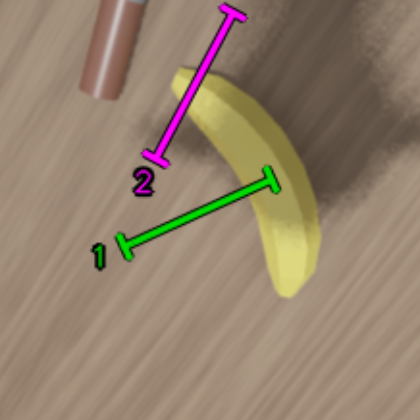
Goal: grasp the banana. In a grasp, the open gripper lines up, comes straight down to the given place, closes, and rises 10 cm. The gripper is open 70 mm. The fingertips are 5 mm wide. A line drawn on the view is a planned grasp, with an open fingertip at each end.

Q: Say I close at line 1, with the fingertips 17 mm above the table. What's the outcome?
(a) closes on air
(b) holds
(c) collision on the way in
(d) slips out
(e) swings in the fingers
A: c
